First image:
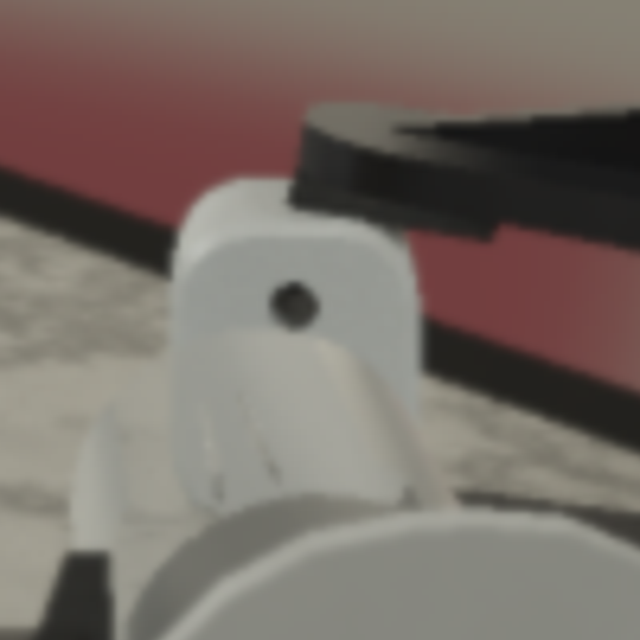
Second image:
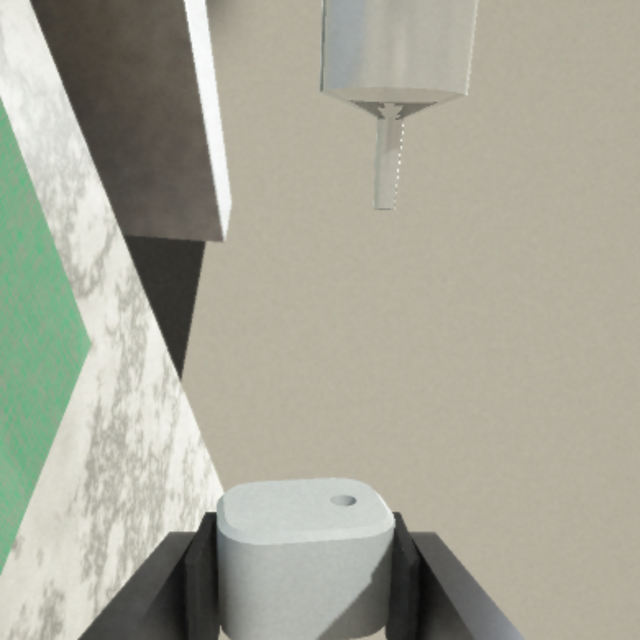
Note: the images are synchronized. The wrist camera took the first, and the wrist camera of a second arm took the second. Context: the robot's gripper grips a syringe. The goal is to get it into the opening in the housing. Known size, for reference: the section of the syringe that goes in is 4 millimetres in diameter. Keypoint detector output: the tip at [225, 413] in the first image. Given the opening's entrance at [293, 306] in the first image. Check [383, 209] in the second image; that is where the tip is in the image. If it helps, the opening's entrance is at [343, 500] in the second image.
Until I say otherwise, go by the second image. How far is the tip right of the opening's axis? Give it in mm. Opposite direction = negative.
4
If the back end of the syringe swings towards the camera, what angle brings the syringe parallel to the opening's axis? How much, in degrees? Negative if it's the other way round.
-8
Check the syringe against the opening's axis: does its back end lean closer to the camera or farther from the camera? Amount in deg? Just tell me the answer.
Closer, 8°
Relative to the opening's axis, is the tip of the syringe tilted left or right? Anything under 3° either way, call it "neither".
neither
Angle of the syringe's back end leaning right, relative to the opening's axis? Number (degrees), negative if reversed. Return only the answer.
1
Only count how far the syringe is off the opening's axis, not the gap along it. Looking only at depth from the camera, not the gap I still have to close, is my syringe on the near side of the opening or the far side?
It's on the far side.
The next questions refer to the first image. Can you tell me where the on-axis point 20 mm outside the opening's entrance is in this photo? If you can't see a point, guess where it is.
[293, 376]
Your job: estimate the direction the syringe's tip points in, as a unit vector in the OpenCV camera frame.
[-0.20, -0.21, 0.96]
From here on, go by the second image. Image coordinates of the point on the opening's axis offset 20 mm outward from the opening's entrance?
[347, 383]
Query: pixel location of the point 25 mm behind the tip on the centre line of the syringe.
[397, 23]
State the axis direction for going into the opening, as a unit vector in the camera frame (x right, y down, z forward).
[-0.02, 0.97, 0.25]
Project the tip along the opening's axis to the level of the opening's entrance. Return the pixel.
[370, 487]
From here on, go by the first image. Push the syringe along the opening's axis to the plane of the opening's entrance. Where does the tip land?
[241, 241]
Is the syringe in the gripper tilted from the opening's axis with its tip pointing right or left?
Left
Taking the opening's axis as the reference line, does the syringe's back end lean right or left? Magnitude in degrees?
Right, 8°
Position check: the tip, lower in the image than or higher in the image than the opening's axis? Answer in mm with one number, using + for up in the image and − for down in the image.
6
